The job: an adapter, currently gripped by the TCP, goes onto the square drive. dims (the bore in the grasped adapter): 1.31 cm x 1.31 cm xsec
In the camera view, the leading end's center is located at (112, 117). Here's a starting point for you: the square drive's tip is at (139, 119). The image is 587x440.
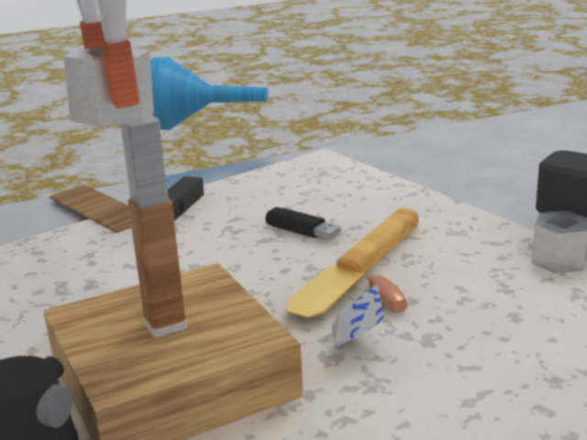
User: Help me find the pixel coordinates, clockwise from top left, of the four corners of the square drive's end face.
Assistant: (118, 118), (149, 112), (159, 120), (128, 126)
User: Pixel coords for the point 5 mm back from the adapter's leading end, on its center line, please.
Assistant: (111, 104)
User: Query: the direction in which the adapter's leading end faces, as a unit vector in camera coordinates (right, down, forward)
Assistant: [0.00, 0.94, 0.35]
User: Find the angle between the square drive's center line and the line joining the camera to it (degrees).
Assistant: 73
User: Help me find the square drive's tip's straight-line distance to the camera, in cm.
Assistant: 33.6 cm
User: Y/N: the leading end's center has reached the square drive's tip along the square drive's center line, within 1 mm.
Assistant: No
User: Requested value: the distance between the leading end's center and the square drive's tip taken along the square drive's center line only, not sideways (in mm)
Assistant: 6
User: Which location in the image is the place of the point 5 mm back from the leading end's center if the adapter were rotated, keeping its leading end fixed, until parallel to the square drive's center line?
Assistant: (110, 104)
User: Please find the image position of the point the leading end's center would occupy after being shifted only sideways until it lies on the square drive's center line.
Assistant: (137, 105)
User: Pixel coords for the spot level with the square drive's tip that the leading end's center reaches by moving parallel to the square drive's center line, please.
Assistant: (114, 131)
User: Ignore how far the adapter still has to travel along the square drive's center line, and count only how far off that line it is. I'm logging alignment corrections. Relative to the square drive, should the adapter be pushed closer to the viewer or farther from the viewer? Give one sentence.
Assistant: It should be pushed farther from the viewer.
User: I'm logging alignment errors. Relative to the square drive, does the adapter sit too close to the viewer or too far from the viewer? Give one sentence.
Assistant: It sits too close to the viewer.
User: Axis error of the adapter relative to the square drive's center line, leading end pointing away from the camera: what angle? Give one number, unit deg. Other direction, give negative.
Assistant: -3
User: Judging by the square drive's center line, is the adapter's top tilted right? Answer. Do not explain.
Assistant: Yes
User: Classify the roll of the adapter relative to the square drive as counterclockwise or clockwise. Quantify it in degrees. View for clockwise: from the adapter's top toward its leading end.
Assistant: 4° clockwise
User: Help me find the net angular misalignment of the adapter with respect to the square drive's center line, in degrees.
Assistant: 5
